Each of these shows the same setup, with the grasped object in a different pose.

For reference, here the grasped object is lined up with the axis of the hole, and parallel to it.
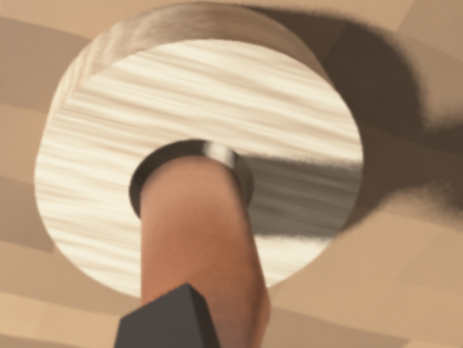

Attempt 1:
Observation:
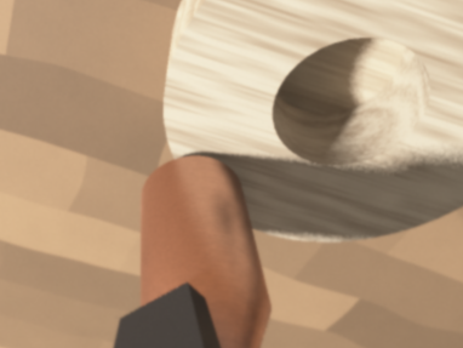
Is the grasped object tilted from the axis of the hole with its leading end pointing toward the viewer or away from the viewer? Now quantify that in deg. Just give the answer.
Away, 4 degrees
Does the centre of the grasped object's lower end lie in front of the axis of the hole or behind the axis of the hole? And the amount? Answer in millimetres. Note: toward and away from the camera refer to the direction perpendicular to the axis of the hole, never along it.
Behind, 15.8 mm
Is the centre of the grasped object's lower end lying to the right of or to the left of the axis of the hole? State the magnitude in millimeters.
Left, 31.2 mm
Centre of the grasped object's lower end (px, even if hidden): (191, 197)
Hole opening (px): (348, 107)

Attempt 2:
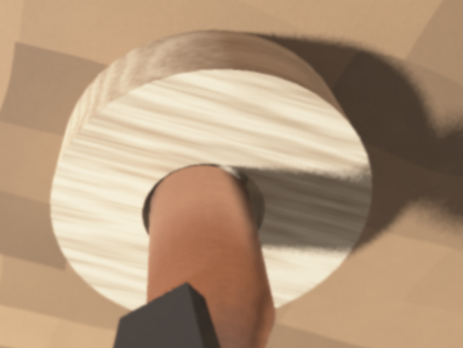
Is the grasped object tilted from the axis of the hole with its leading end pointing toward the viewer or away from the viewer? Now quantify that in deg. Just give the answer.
Away, 2 degrees
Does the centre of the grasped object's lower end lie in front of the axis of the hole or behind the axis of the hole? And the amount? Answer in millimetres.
In front, 2.7 mm
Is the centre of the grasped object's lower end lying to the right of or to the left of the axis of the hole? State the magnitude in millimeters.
Left, 0.4 mm
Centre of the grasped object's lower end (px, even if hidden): (200, 207)
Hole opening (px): (202, 215)

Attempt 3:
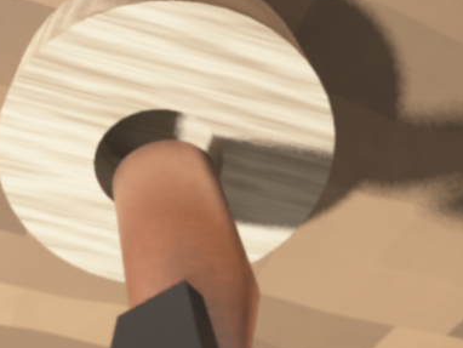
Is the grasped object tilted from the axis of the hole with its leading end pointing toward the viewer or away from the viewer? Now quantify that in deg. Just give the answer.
Toward, 5 degrees
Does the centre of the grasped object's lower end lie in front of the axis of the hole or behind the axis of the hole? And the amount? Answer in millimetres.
Behind, 2.0 mm
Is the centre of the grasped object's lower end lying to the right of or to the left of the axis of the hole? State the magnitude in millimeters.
Right, 1.1 mm
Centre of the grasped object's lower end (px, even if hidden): (164, 181)
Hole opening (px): (158, 166)

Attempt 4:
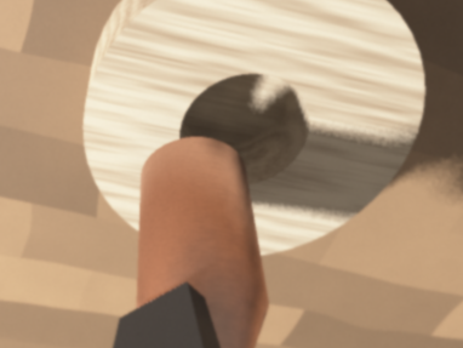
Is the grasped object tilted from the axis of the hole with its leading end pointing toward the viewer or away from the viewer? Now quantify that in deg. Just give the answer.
Toward, 7 degrees
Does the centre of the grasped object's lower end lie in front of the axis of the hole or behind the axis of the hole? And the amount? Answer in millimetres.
Behind, 3.0 mm
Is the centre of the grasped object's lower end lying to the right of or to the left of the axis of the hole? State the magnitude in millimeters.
Left, 11.9 mm
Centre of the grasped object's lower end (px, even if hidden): (192, 177)
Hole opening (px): (243, 134)

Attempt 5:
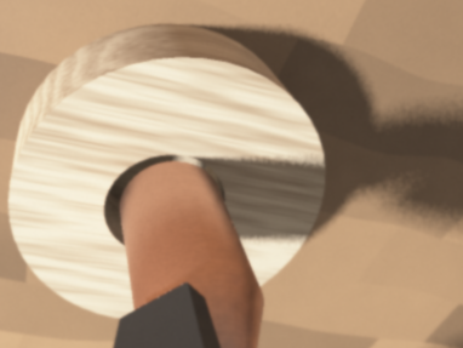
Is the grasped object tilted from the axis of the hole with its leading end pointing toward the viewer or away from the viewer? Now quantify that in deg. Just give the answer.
0 degrees
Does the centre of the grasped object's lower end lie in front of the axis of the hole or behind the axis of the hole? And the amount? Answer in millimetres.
In front, 1.9 mm
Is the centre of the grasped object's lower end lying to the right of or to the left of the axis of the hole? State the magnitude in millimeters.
Right, 1.3 mm
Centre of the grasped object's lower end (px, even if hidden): (169, 203)
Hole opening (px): (164, 208)

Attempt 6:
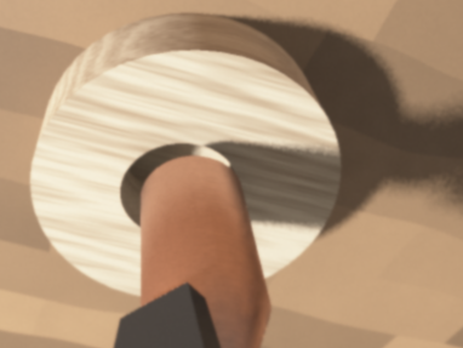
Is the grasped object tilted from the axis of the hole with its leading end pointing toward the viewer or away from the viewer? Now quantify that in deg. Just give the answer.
0 degrees
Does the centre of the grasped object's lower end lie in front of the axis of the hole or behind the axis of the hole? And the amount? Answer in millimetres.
In front, 3.5 mm
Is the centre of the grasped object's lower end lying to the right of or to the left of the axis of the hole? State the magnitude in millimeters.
Right, 2.7 mm
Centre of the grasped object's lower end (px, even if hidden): (191, 197)
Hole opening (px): (178, 193)
